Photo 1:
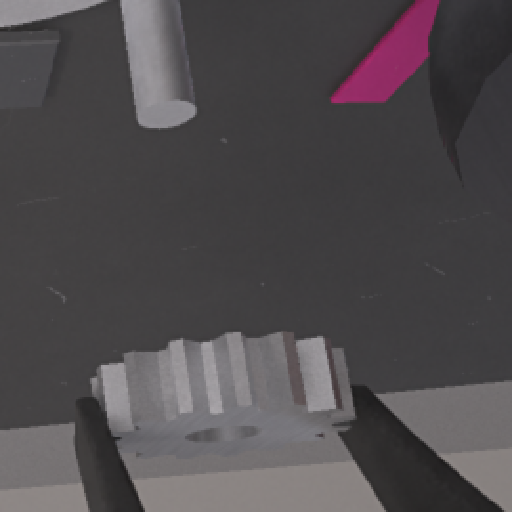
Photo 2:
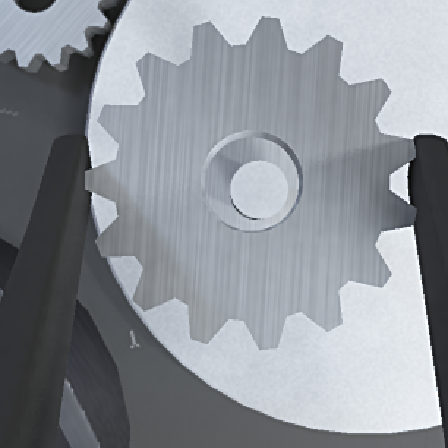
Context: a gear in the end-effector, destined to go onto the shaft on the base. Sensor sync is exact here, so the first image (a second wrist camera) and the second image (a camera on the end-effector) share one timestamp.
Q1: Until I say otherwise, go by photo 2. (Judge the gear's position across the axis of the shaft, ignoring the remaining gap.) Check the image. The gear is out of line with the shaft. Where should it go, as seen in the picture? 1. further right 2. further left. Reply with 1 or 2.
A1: 1
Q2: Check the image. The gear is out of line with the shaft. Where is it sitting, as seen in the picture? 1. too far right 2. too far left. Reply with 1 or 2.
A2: 2
